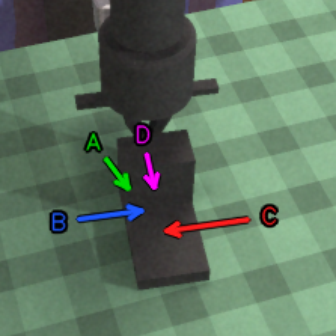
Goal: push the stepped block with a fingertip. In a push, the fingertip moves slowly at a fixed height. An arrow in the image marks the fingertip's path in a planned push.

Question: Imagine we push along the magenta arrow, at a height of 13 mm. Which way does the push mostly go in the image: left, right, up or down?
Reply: down

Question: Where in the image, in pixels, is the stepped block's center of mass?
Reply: (158, 196)

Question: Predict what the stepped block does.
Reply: It slides along with almost no turn.
